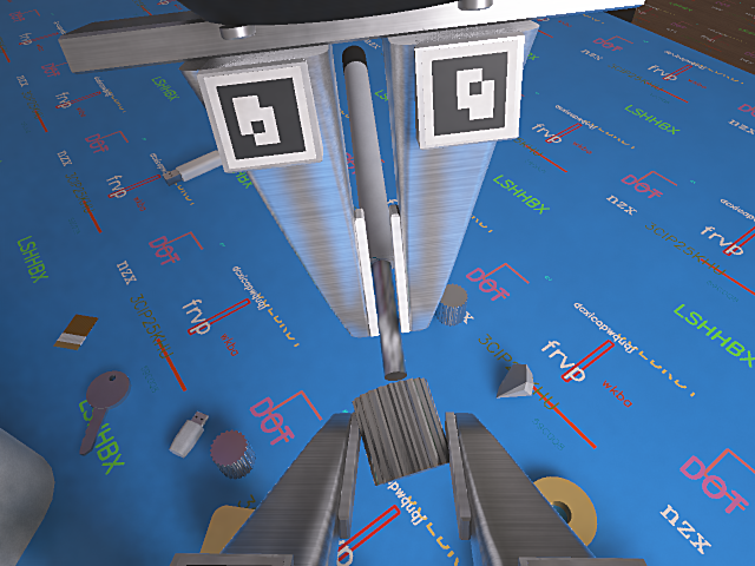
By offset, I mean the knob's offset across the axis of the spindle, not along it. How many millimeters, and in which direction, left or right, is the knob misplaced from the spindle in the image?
2.0 mm, left

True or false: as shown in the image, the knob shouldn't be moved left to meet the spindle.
True

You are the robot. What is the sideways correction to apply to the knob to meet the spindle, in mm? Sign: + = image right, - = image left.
+2.0 mm

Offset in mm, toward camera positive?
-1.5 mm

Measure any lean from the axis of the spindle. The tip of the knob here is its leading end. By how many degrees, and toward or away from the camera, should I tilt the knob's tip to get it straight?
10.8 degrees, away from the camera.

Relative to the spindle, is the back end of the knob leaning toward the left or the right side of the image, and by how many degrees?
Toward the right side, 9.9 degrees
